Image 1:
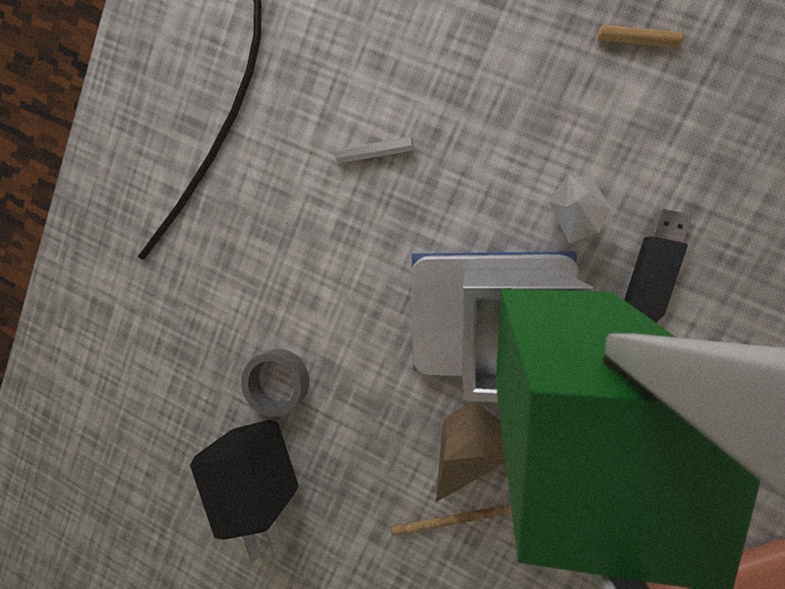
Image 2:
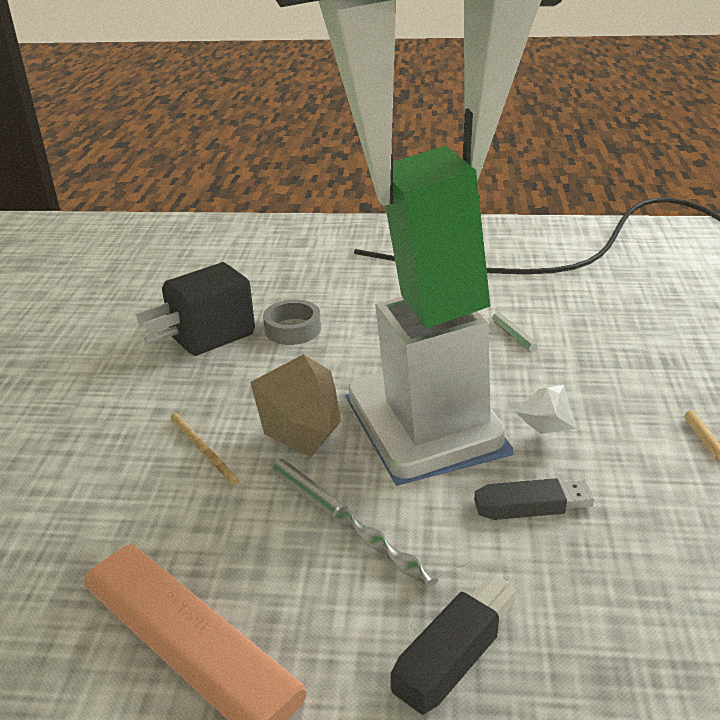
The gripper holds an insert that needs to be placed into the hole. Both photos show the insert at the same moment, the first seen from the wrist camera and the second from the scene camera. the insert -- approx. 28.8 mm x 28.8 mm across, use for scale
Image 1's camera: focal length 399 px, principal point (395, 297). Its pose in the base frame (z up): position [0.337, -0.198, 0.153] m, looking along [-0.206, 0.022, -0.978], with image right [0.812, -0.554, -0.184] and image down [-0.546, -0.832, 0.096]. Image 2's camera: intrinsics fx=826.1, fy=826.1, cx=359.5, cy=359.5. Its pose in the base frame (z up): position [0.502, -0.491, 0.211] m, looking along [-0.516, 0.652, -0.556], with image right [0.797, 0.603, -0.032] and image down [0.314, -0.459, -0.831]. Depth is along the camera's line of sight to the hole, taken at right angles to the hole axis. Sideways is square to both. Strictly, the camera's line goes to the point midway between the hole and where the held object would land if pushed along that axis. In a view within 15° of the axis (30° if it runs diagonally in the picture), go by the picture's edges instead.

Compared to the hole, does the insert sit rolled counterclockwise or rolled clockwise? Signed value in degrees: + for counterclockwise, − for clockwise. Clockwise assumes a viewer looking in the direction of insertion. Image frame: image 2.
-1
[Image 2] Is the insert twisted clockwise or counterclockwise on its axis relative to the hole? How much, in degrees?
1° clockwise
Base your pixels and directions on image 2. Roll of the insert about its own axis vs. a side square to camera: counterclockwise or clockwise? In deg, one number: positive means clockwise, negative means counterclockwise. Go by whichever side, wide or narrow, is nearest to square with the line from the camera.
-18
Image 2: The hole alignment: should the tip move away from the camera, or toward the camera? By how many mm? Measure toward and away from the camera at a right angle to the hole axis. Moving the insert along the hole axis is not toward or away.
3.9 mm away
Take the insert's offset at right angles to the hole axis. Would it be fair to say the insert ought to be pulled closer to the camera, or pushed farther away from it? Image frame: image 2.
pushed
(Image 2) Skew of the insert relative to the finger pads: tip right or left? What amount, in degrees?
5° right
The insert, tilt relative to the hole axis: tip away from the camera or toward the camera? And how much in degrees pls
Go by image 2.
1° away
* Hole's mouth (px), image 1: (524, 347)
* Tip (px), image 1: (550, 339)
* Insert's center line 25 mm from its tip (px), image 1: (571, 379)
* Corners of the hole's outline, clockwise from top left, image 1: (476, 300), (577, 300), (572, 394), (475, 389)
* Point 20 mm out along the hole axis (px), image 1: (534, 370)
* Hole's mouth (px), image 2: (430, 312)
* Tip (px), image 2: (444, 301)
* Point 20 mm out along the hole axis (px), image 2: (427, 271)
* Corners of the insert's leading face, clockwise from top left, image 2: (401, 296), (462, 275), (490, 306), (425, 328)
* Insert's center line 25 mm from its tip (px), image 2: (437, 249)
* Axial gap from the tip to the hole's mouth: 7.5 mm
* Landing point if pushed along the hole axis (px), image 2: (445, 316)
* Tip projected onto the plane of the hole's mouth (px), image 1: (545, 333)
